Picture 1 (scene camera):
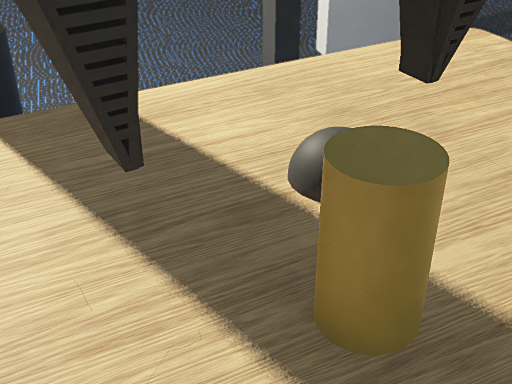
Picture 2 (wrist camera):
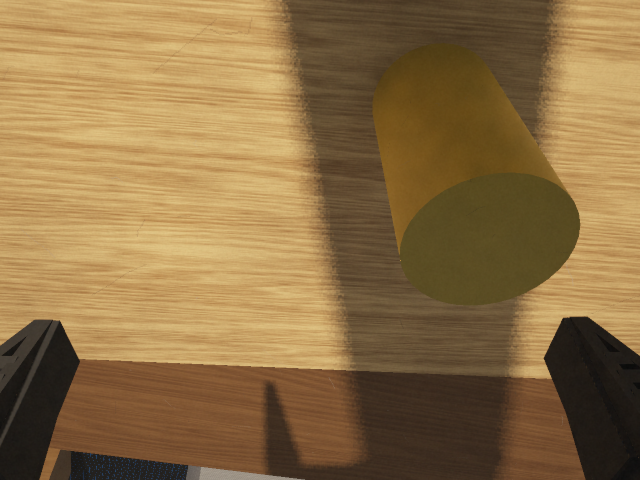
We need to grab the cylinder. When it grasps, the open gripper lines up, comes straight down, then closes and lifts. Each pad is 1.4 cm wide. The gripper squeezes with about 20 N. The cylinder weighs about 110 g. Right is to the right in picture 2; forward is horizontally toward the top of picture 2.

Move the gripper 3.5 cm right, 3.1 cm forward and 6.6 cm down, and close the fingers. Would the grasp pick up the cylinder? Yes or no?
No
